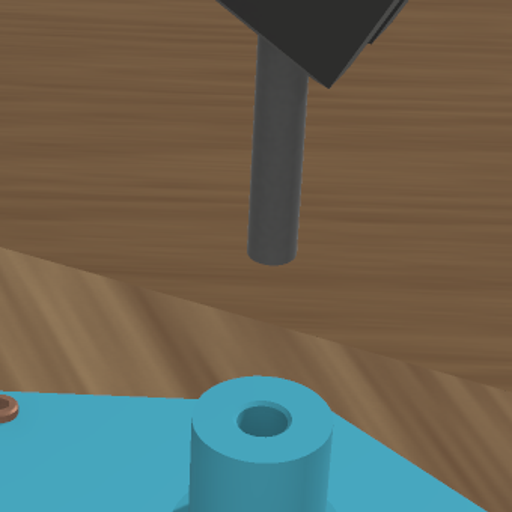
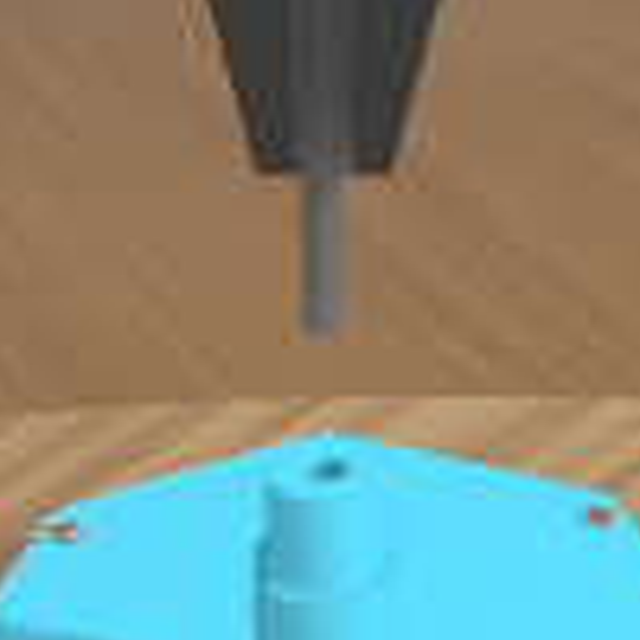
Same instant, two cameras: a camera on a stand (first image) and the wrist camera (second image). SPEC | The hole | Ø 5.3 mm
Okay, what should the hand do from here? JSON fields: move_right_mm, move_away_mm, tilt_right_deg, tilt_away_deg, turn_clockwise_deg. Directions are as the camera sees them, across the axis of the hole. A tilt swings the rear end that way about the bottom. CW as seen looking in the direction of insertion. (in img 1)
{"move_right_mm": 0.1, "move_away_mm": 0.0, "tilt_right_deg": 0, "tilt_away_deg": 0, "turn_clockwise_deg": 0}
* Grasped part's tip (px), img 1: (271, 251)
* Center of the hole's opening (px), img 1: (262, 418)
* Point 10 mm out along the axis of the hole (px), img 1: (267, 339)
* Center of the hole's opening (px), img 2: (324, 467)
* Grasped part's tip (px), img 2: (323, 326)
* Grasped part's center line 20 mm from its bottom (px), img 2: (323, 174)
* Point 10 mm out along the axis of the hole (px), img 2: (324, 401)
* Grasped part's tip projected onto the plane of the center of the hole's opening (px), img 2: (323, 467)
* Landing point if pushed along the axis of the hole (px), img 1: (261, 418)
